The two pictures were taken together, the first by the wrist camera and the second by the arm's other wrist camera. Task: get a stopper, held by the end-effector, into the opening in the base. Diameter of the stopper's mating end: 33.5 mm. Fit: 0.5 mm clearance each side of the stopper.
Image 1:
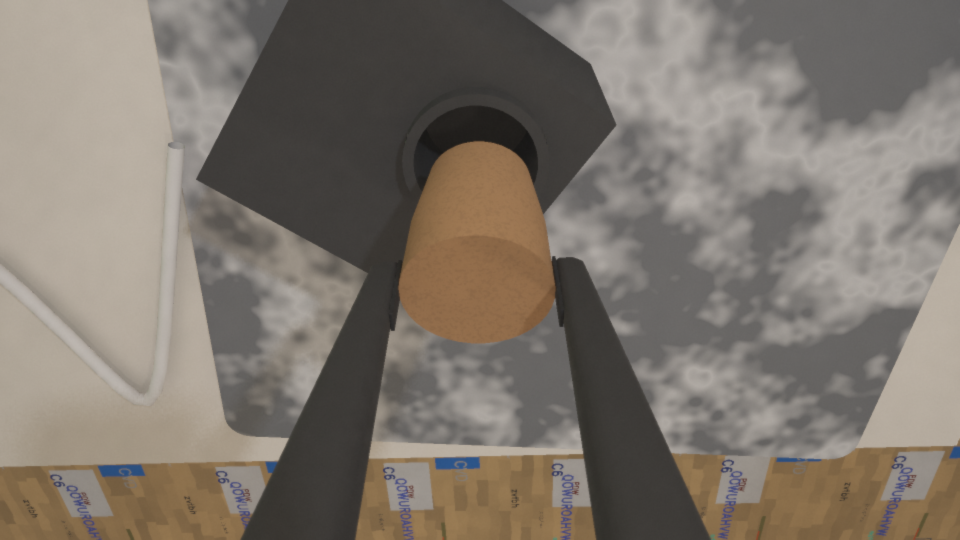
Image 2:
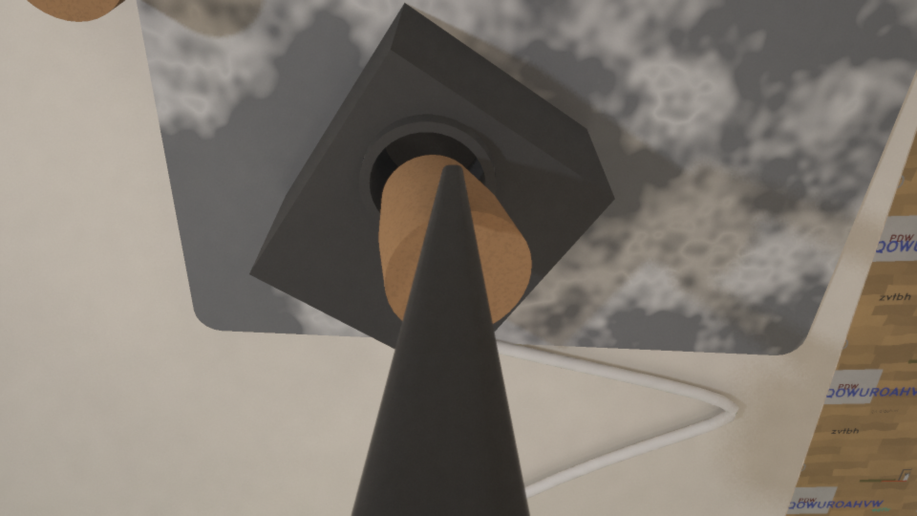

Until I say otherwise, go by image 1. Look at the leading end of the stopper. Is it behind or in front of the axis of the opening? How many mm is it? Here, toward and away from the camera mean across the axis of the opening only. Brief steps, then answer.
Image 1: leading end at (479, 183), opening at (475, 165)
Image 2: leading end at (429, 198), opening at (427, 186)
Let g be the gap along the axis, d the offset away from image 1's camera, and s the offset to the right in image 1
s ≈ 1.1 mm
In image 1 it looks 4.7 mm out along the axis: 0.41 g + 0.91 d - 0.01 s = 4.7
In image 2 it looks 3.3 mm out along the axis: 0.45 g - 0.08 d - 0.89 s = 3.3
Solving: g = 9.7 mm, d = 0.8 mm
So: 0.8 mm behind
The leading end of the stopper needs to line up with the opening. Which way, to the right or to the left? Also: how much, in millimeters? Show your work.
Leading end at (479, 183), opening at (475, 165)
Gap along the axis ≈ 9.7 mm
Pushed straight in, it lands at (479, 168)
Its miss has a component of 4.0 px to the right
Scale that way ≈ 3.62 px/mm
Offset = 4.0 / 3.62 = 1.1 mm
So: 1.1 mm left
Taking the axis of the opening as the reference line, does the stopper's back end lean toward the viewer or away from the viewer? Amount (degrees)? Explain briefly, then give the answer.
If it were straight, the stopper would be seen about 26° from end-on
It's seen about 38° from end-on
Its back end leans 38 - 26 = 12° away from the viewer, so its leading end points toward the viewer
So: 12° away
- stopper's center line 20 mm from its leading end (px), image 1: (478, 234)
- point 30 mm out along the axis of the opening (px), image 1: (474, 217)
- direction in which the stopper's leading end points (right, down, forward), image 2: [-0.21, -0.53, 0.82]
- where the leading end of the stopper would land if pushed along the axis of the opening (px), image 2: (430, 183)
